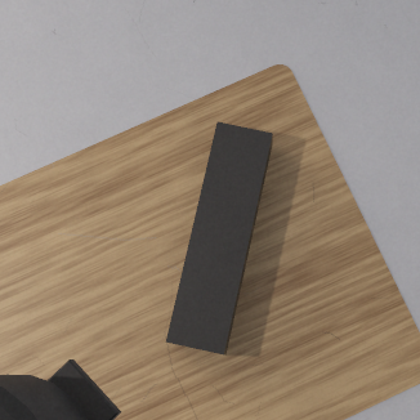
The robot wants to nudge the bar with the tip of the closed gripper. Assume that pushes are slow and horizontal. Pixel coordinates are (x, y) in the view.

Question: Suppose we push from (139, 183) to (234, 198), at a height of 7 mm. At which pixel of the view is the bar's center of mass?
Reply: (221, 238)

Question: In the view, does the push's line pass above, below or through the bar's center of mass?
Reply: Above it

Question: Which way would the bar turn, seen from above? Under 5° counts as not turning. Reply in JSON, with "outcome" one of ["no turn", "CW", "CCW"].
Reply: {"outcome": "CW"}
